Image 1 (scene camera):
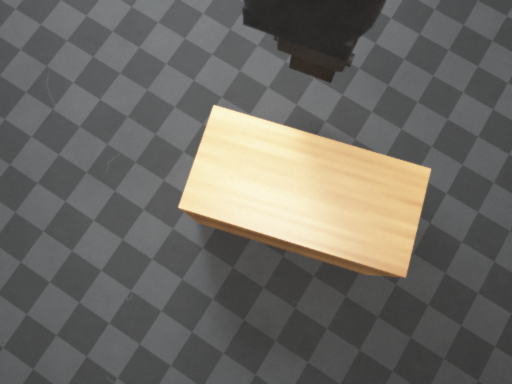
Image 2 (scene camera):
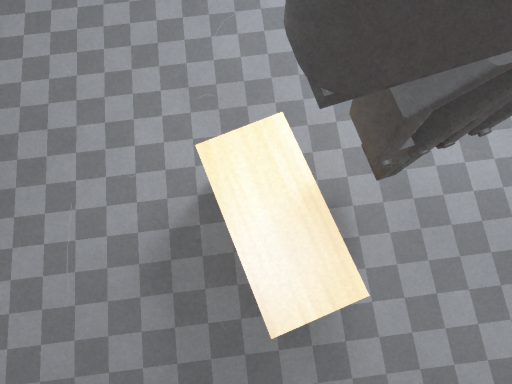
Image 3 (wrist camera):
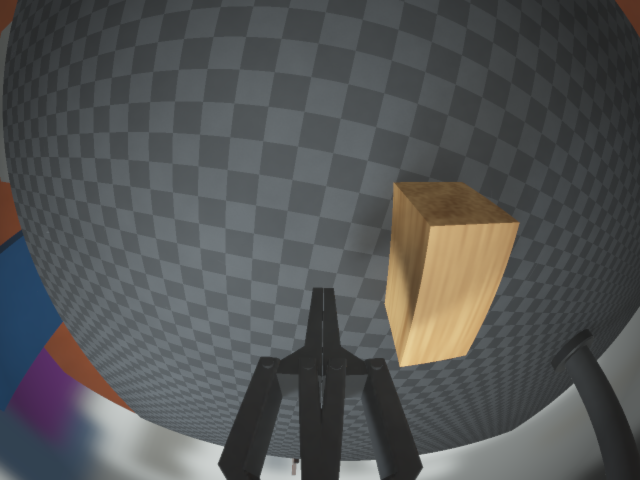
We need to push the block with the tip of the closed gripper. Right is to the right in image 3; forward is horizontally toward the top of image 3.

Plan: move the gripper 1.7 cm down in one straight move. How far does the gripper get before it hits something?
All the way
